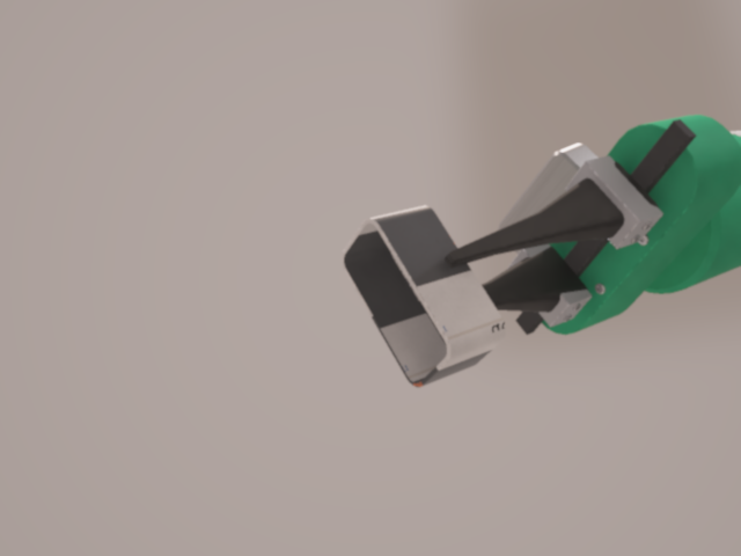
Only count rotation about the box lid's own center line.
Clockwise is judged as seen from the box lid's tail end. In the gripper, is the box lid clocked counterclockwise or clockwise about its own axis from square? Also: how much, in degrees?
Counterclockwise, 7 degrees
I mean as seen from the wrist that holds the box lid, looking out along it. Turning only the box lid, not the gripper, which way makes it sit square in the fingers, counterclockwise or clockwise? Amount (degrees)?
Clockwise, 7 degrees
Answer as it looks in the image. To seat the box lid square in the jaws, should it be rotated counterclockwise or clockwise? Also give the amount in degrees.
Counterclockwise, 7 degrees
